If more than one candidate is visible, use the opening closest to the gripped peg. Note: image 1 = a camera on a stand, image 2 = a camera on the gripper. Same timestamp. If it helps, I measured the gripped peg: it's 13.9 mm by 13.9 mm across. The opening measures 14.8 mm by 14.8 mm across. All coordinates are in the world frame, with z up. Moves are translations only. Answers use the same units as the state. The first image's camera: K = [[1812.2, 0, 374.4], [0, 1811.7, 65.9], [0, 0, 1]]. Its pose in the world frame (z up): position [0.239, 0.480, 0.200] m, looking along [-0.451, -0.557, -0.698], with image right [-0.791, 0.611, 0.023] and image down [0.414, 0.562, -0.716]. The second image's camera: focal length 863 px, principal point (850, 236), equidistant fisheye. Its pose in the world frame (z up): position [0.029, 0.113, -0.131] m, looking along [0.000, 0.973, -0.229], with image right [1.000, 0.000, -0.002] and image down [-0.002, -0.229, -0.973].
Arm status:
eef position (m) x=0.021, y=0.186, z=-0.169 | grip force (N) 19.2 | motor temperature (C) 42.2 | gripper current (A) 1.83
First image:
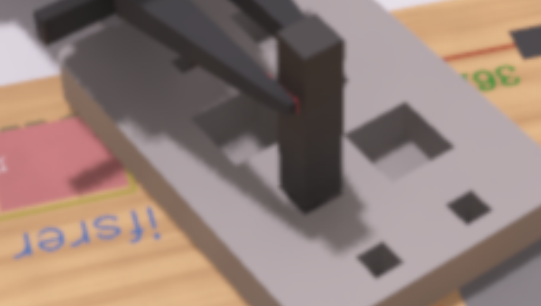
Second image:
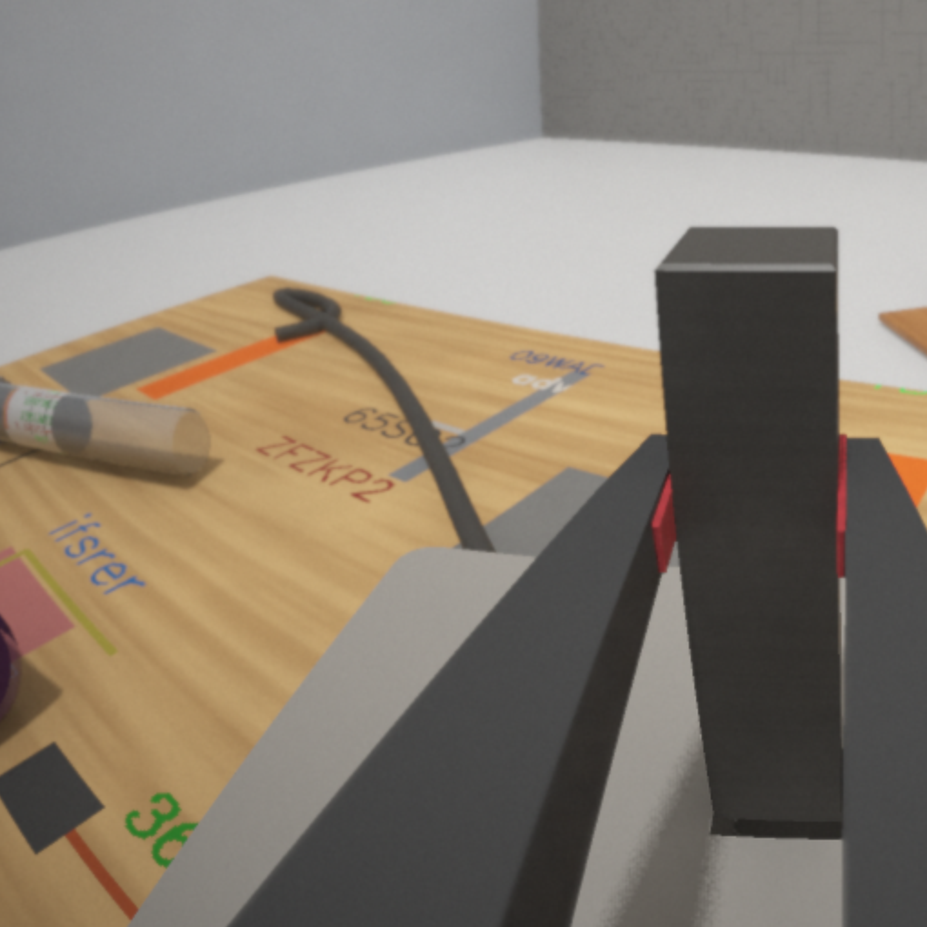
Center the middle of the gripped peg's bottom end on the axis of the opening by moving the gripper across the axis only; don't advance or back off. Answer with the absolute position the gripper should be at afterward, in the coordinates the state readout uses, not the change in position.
x=0.021, y=0.186, z=-0.169
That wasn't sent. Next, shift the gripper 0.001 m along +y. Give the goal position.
x=0.021, y=0.187, z=-0.169
